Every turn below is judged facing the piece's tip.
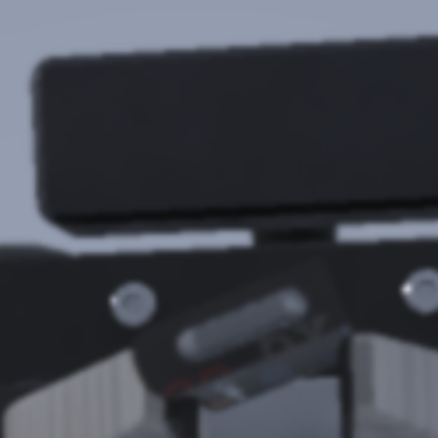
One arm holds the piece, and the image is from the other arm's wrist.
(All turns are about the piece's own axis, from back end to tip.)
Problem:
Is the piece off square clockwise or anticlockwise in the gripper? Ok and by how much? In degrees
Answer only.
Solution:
20 deg anticlockwise
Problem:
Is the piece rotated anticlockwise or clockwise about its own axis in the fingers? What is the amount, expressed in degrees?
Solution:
20 deg anticlockwise
